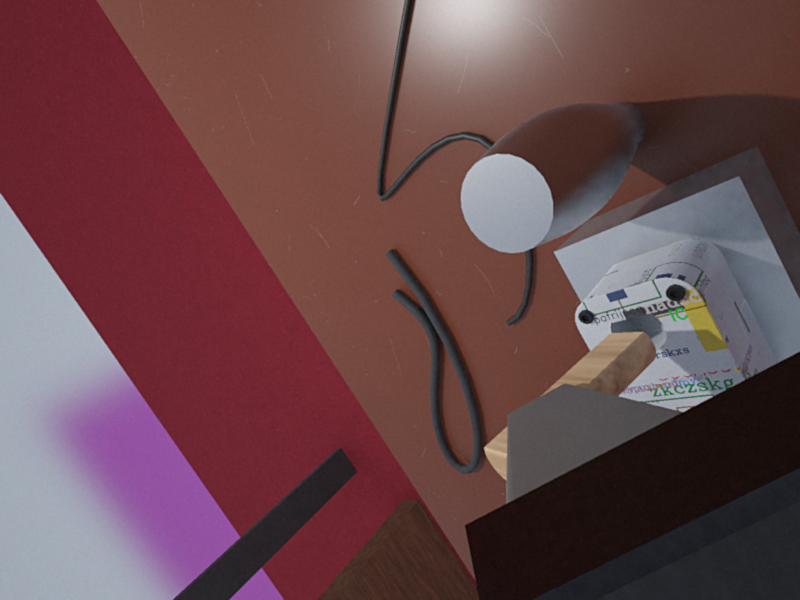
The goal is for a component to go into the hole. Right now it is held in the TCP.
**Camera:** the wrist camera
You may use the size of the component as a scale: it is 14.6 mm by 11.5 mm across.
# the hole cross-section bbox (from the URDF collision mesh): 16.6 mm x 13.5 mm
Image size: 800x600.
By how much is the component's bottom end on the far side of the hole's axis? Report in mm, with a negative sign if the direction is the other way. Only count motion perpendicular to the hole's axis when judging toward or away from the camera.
-4.3

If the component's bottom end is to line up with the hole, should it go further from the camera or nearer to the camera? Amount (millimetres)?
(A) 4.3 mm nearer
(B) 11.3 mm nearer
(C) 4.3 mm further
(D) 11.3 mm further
C

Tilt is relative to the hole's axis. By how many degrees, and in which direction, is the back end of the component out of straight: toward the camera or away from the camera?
14°, away from the camera

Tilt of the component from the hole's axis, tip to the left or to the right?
right

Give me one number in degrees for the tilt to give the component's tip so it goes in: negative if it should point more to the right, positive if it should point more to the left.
+11°

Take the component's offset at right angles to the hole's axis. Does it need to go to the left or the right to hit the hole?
left

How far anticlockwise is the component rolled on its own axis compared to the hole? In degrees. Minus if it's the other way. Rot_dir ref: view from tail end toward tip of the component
-1

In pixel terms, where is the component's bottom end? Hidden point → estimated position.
(633, 343)

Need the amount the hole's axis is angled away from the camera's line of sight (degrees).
34°

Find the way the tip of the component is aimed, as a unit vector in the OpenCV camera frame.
[0.77, -0.52, 0.38]

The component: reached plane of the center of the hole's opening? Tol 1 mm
no

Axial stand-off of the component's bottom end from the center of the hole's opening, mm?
12.5 mm

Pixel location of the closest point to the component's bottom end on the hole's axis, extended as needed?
(625, 352)

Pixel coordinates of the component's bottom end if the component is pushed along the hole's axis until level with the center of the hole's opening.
(645, 323)
